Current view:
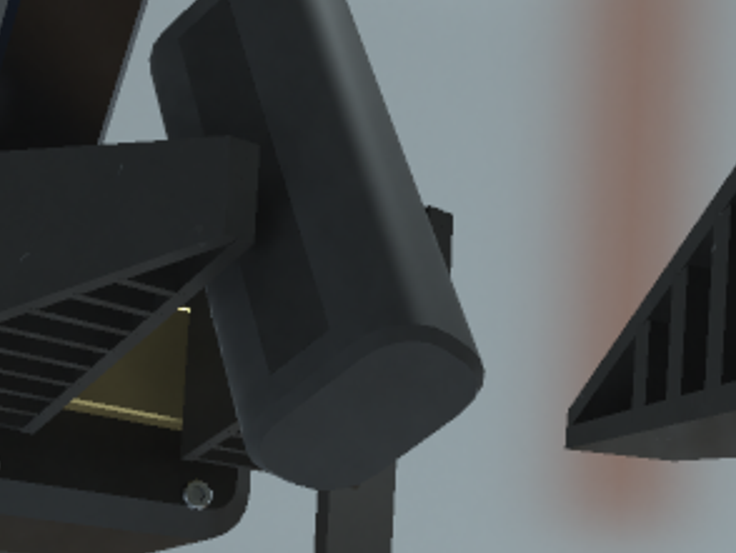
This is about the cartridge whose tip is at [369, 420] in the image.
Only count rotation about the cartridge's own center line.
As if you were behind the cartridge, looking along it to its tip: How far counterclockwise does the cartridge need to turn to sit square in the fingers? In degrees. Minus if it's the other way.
-19
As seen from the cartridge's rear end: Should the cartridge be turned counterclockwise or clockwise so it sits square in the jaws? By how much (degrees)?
19 degrees clockwise
